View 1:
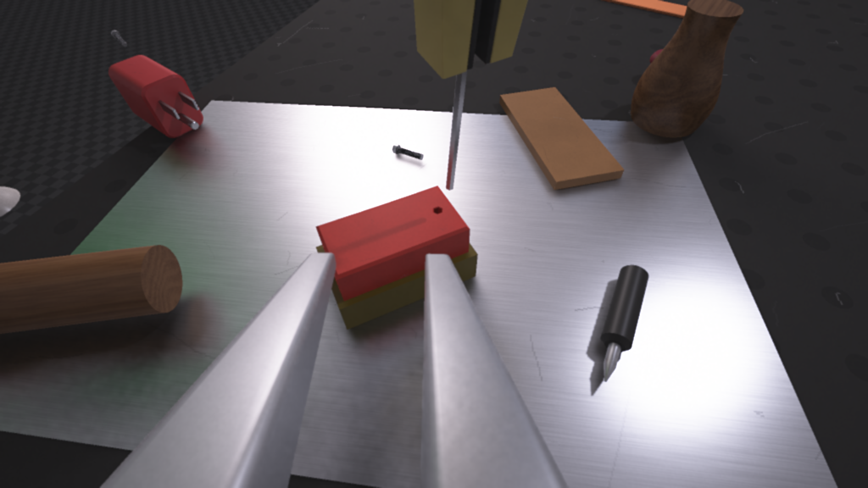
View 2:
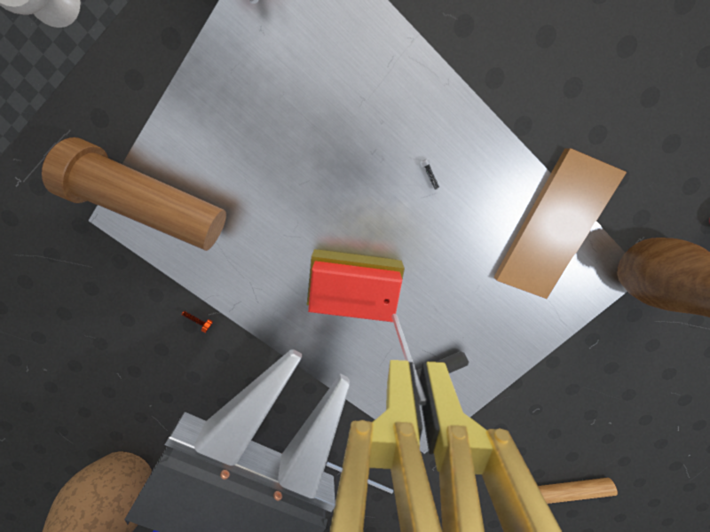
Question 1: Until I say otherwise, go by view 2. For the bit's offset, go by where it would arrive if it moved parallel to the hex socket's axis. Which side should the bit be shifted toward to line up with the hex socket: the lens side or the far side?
the lens side
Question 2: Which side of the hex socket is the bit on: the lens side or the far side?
the far side
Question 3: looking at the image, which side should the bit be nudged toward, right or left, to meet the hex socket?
left
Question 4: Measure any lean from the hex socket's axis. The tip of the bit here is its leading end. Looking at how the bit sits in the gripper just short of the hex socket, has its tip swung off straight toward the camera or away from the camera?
Its tip has swung 3° toward the camera.
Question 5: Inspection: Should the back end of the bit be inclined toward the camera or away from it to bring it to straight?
The back end should be inclined 3° toward the camera.
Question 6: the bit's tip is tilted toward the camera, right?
yes
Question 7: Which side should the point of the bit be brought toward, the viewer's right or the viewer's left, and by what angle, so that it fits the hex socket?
The viewer's right, 3°
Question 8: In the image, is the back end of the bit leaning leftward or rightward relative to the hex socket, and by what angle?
Rightward, 3°
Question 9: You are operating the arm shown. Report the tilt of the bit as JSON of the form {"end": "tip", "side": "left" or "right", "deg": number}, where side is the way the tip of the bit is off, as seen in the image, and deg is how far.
{"end": "tip", "side": "left", "deg": 3}
